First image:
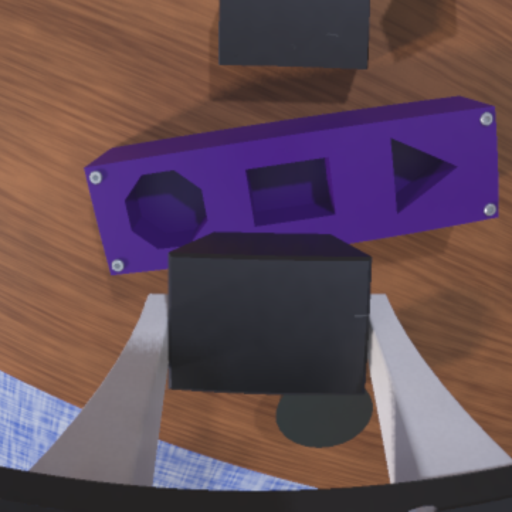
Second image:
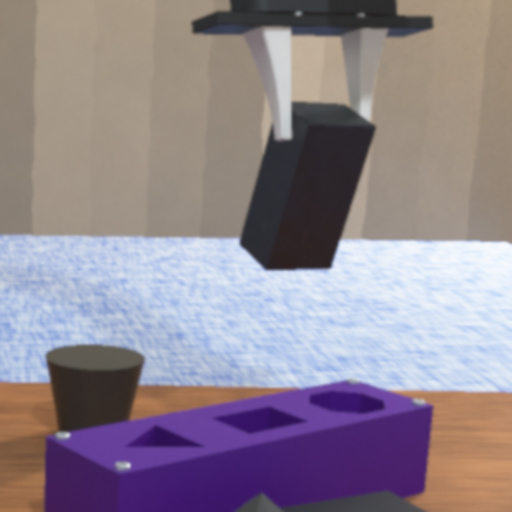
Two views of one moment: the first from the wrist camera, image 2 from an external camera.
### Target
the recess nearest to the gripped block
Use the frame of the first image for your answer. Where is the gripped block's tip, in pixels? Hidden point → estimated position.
(271,273)
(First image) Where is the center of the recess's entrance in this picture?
(291,192)
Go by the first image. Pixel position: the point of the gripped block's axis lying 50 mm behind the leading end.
(269,302)
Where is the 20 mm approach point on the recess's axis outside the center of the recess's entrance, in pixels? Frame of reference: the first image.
(293,205)
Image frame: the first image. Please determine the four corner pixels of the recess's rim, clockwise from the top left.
(245,169), (328,157), (335,214), (254,226)
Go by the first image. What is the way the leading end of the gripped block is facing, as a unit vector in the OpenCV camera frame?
[0.05, 0.06, 1.00]
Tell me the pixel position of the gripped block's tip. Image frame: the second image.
(284,257)
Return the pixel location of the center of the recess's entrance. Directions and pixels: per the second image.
(259,419)
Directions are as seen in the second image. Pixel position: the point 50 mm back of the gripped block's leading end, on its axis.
(312,162)
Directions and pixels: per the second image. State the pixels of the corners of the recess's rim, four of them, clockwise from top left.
(210,417), (269,406), (309,421), (249,434)
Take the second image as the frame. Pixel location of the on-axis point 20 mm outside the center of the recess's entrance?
(262,380)
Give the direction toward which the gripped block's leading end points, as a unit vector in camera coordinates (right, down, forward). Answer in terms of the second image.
[-0.21, 0.85, 0.48]
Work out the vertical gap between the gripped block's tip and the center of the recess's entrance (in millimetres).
79.4 mm
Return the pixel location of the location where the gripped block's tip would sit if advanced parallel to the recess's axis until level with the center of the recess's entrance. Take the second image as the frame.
(273,414)
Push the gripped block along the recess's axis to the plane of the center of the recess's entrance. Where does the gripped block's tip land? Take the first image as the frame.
(268,201)
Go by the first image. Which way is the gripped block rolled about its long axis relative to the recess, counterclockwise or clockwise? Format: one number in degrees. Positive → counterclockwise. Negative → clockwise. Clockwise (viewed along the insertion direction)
-10
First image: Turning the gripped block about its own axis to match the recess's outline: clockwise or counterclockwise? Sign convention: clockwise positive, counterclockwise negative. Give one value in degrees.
-10
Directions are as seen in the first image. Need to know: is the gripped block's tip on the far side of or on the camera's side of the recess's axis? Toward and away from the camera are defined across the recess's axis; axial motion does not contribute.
Far side
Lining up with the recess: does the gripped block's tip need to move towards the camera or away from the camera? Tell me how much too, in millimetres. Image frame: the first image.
Towards, 2.9 mm
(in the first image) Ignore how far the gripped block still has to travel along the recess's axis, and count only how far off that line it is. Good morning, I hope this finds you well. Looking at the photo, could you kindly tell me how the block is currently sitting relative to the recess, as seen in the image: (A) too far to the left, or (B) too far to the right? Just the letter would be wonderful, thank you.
A
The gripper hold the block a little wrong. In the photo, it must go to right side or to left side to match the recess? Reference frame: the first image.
Right side
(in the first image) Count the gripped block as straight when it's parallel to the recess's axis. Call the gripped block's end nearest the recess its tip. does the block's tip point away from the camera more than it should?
yes
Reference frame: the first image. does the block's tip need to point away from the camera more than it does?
no
